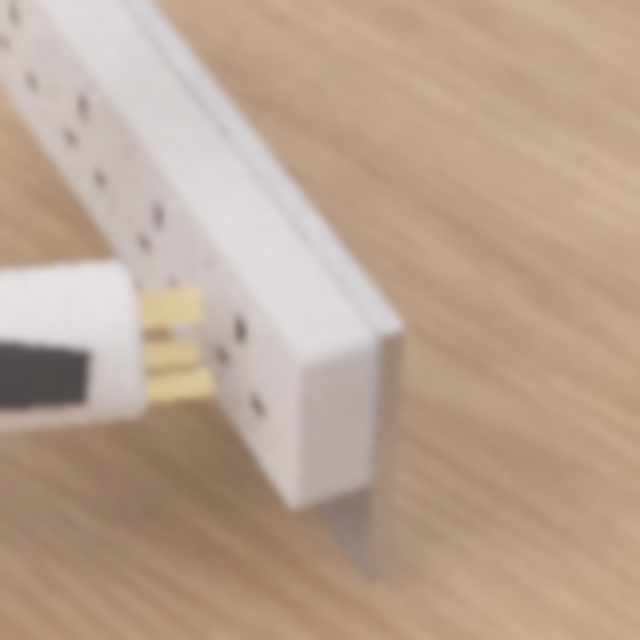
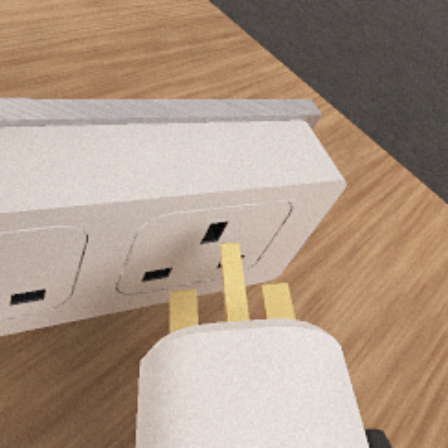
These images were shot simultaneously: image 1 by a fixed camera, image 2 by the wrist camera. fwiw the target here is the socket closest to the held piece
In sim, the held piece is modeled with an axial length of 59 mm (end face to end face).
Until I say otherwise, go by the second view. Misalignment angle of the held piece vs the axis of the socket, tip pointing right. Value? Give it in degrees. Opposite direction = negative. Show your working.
Tip at (229, 269)
20 mm back along its center line: (240, 374)
If it were straight, that would be at (264, 371)
The difference has a component of 24.1 px left
At about 5.22 px/mm, that's 24.1 / 5.22 = 4.6 mm
Its tail end leans asin(4.6 / 20) = 13° that way, so its tip points right
=> +13
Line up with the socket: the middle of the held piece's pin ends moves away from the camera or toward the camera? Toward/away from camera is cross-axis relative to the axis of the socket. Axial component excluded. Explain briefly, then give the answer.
The second view: tip at (229, 269), socket at (205, 249)
The first view: tip at (202, 331), socket at (240, 353)
Let g be the gap along the axis, d the offset away from the second view's camera, and s the offset to the right in the second view
s ≈ 3.9 mm
In the second view it looks 5.7 mm out along the axis: 0.91 g + 0.4 d - 0.01 s = 5.7
In the first view it looks -8.1 mm across the axis (down is positive): 0.96 d + 0.26 s = -8.1
Solving: g = 10.5 mm, d = -9.5 mm
=> Away
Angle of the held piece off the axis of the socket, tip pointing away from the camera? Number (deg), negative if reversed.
+7
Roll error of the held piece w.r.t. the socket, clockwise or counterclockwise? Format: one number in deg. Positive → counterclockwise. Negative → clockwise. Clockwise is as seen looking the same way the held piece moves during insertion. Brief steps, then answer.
Across its tip, its midline runs from (167, 273) to (290, 264)
Matched to the socket, that would run from (169, 262) to (285, 275)
So it's rolled about 19° counterclockwise
=> +19
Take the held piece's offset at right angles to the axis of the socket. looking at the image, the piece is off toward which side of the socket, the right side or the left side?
the right side
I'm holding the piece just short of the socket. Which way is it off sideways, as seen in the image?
Right.
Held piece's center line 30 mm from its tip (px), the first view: (86, 343)
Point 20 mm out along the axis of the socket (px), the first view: (170, 373)
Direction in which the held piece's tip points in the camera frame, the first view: [0.98, -0.12, 0.18]
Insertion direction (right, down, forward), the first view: [0.89, -0.30, 0.35]
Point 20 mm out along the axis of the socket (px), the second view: (232, 334)
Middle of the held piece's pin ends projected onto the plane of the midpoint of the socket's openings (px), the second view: (214, 227)
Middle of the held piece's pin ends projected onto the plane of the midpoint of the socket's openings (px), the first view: (239, 321)
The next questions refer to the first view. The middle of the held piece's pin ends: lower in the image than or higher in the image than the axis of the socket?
Higher
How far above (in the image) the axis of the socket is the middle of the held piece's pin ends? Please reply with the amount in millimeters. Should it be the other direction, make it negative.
+8.1
